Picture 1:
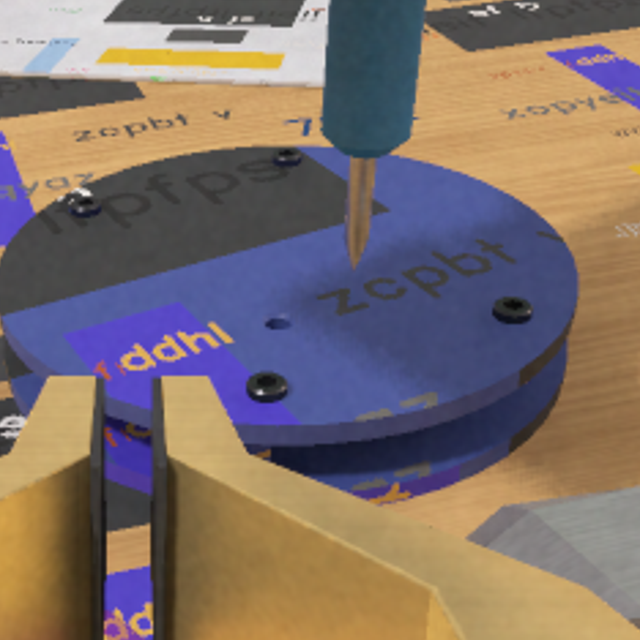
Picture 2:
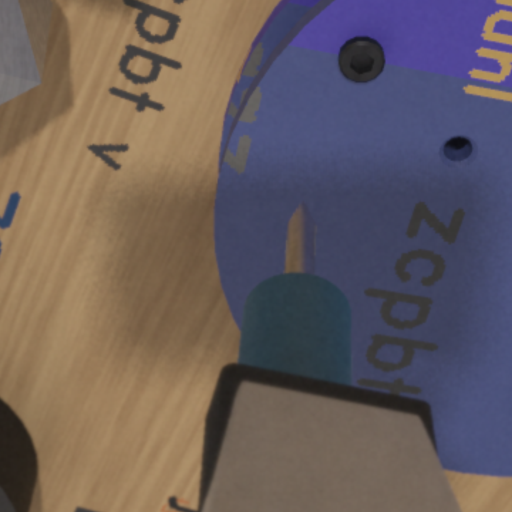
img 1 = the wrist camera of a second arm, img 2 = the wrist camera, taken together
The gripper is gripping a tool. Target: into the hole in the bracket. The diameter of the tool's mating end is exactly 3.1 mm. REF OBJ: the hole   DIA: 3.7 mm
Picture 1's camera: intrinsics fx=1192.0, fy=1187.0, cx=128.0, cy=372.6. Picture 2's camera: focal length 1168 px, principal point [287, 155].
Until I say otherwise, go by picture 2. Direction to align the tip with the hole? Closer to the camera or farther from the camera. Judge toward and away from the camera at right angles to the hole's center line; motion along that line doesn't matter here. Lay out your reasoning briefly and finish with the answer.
Picture 2: tip at [303, 201], hole at [458, 151]
Picture 1: tip at [353, 270], hole at [278, 321]
Let g be the gap along the axis, d the offset away from picture 2's camera, and s the offset to the right in picture 2
s ≈ -18.5 mm
In picture 2 it looks 1.6 mm out along the axis: 0.55 g + 0.83 d + 0.1 s = 1.6
In picture 1 it looks 6.4 mm out along the axis: 0.85 g + 0.4 d + 0.33 s = 6.4
Solving: g = 18.5 mm, d = -8.1 mm
So: farther

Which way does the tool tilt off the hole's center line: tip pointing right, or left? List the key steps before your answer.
Tip at [303, 201]
20 mm back along its center line: [296, 324]
If it were straight, that would be at [305, 323]
The difference has a component of 8.8 px left
At about 10.58 px/mm, that's 8.8 / 10.58 = 0.8 mm
Its back end leans asin(0.8 / 20) = 2° that way, so its tip points right
So: right

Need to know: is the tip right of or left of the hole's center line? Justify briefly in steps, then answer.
Tip at [303, 201], hole at [458, 151]
Gap along the axis ≈ 18.5 mm
Pushed straight in, it lands at [301, 114]
Its miss has a component of 151.2 px left
Scale that way ≈ 8.15 px/mm
Offset = 151.2 / 8.15 = 18.6 mm
So: left
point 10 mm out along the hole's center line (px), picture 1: [278, 261]
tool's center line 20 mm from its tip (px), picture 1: [366, 119]
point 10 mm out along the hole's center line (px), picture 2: [469, 197]
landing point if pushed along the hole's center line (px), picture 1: [347, 392]

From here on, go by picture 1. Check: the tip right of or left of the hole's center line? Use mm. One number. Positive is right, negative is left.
9.8
